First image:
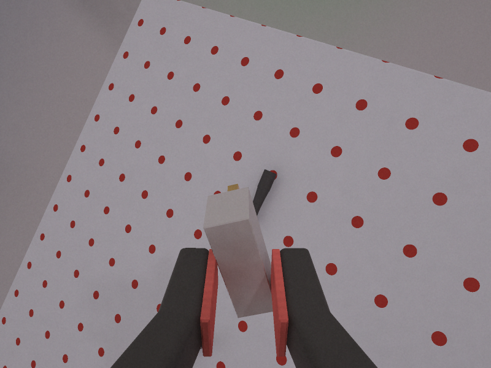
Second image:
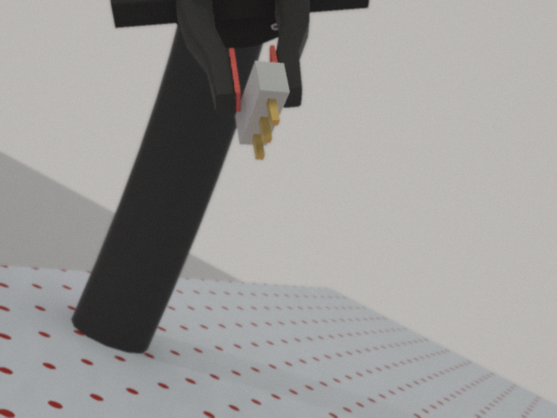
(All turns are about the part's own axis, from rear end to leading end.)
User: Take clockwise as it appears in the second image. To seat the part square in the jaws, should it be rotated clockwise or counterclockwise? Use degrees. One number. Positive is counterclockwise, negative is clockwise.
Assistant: 15
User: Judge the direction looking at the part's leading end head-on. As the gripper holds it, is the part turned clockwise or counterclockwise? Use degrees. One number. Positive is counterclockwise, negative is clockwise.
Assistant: -15
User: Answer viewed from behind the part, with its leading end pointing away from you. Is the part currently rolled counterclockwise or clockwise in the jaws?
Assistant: Counterclockwise
